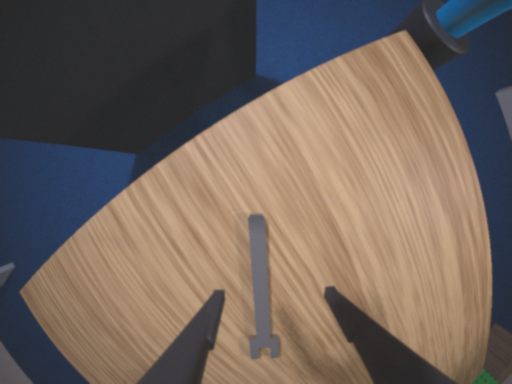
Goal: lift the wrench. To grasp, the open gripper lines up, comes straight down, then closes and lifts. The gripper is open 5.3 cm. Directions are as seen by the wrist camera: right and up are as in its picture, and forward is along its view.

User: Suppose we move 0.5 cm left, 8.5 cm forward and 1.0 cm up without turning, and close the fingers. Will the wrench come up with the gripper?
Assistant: Yes.

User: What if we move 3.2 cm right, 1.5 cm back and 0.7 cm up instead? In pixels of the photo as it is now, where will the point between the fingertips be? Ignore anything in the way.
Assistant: [345, 290]

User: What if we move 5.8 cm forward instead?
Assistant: [269, 262]

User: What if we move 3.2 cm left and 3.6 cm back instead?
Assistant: [200, 331]

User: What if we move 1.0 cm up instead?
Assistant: [275, 277]

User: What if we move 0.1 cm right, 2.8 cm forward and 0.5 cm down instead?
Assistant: [273, 283]

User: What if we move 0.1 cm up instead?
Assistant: [275, 294]

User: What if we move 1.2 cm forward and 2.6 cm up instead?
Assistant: [274, 243]

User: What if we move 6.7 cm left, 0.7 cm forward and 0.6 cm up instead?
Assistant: [158, 275]
